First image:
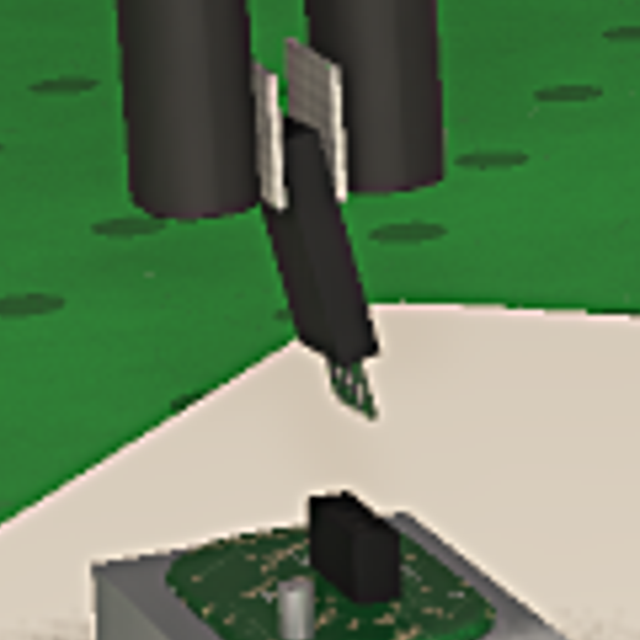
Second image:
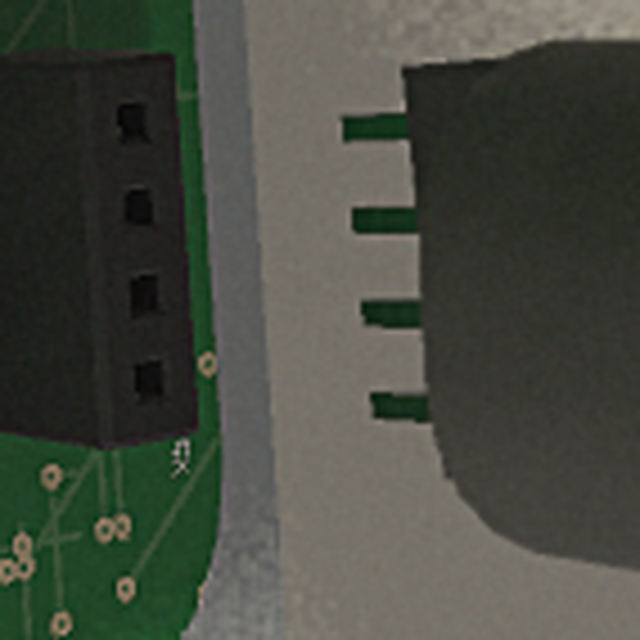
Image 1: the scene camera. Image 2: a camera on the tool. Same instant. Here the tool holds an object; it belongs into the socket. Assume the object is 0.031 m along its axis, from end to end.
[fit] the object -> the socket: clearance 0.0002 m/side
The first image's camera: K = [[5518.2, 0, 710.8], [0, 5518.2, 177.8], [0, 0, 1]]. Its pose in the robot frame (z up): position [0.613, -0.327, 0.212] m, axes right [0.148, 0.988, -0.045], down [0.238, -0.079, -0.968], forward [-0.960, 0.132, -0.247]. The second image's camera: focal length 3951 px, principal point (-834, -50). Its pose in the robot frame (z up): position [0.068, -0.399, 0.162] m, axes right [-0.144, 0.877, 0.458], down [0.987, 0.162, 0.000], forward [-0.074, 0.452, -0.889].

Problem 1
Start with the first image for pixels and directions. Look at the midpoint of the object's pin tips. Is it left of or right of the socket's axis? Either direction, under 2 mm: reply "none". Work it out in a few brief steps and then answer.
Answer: Leading end at (357, 409), socket at (351, 512)
Gap along the axis ≈ 11.1 mm
Pushed straight in, it lands at (363, 510)
Its miss has a component of 11.7 px right
Scale that way ≈ 9.6 px/mm
Offset = 11.7 / 9.6 = 1.2 mm
Final answer: none
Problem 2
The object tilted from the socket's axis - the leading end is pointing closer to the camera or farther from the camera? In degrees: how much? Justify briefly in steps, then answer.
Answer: If it were straight, the object would be seen about 74° from end-on
It's seen about 75° from end-on
Its tail end leans 75 - 74 = 1° farther from the camera, so its leading end points closer to the camera
Final answer: 1 degree closer
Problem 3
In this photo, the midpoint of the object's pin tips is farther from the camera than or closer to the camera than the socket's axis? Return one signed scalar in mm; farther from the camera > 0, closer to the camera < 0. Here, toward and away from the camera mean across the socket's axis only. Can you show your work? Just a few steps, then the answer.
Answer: The first image: leading end at (357, 409), socket at (351, 512)
The second image: leading end at (368, 266), socket at (144, 251)
Let g be the gap along the axis, d the offset away from the first image's camera, and s the offset to the right in the first image
s ≈ 1.2 mm
In the first image it looks 10.7 mm out along the axis: 0.95 g + 0.3 d = 10.7
In the second image it looks -0.3 mm across the axis (down is positive): -0.99 d + 0.12 s = -0.3
Solving: g = 11.1 mm, d = 0.4 mm
Final answer: 0.4
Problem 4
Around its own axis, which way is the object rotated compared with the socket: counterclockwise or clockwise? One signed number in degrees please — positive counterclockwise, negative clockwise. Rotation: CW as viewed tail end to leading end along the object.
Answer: -1
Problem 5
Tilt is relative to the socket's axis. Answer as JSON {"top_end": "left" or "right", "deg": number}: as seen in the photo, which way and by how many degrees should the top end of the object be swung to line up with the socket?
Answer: {"top_end": "right", "deg": 12}
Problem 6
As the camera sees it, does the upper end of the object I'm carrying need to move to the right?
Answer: Yes
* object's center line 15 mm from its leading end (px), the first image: (318, 273)
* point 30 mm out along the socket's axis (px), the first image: (334, 235)
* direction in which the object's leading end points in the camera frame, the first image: [0.25, 0.94, 0.23]
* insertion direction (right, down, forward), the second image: [-0.46, 0.00, 0.89]
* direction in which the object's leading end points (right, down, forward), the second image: [-0.28, 0.07, 0.96]
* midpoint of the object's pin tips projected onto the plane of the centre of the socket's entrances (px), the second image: (169, 246)
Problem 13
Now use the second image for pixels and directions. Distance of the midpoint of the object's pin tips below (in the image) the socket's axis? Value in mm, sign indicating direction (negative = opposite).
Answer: -0.3
